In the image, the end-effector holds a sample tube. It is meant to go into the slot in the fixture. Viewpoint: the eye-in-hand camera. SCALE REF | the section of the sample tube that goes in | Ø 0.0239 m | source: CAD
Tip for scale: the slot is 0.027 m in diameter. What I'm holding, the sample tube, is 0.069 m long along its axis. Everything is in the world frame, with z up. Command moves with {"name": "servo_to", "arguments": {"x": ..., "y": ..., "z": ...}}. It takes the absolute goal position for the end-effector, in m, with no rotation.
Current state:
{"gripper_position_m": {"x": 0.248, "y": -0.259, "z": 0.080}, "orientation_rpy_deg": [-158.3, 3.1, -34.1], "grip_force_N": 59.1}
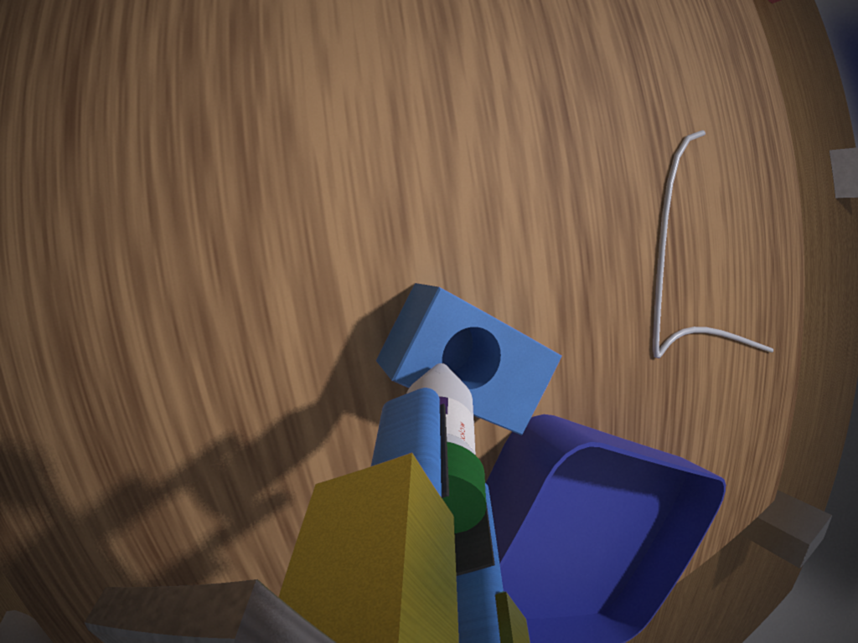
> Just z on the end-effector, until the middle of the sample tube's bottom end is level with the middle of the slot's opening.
{"name": "servo_to", "arguments": {"x": 0.248, "y": -0.259, "z": 0.076}}
